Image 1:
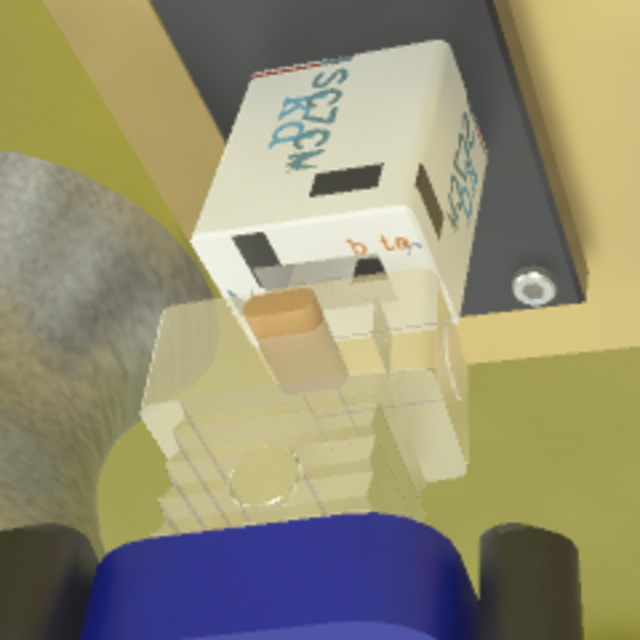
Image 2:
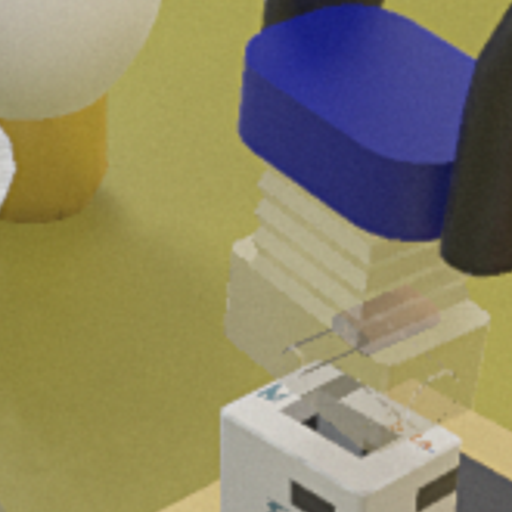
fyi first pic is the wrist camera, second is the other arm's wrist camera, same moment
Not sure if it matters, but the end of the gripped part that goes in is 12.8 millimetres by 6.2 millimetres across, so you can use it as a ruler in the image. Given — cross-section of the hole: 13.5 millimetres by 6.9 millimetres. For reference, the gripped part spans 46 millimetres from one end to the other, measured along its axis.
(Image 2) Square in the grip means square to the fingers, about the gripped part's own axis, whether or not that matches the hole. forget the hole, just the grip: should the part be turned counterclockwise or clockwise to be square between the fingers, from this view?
clockwise
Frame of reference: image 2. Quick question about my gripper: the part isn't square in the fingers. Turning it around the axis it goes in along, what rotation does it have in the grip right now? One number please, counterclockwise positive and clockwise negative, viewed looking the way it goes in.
11.8°
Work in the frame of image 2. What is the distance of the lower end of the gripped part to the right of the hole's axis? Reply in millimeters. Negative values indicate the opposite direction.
-0.1
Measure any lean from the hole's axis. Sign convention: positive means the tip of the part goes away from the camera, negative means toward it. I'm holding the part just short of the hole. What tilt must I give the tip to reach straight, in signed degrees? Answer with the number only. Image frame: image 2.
-5.2
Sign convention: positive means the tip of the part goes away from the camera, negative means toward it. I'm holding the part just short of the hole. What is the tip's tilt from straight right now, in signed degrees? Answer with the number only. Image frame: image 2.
5.2
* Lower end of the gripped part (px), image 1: (325, 288)
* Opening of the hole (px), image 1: (326, 285)
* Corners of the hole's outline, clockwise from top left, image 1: (252, 268), (377, 252), (399, 301), (279, 315)
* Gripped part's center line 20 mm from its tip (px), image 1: (308, 442)
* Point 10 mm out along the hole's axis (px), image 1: (306, 358)
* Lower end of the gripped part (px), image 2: (338, 419)
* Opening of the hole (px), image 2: (339, 423)
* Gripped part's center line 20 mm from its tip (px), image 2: (358, 281)
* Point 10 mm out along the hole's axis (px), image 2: (342, 350)
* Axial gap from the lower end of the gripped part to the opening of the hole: 0.5 mm
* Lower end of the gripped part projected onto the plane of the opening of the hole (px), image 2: (338, 422)
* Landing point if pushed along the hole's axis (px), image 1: (326, 285)
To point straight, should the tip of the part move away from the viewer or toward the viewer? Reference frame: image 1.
toward
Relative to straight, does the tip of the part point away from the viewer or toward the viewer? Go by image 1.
away
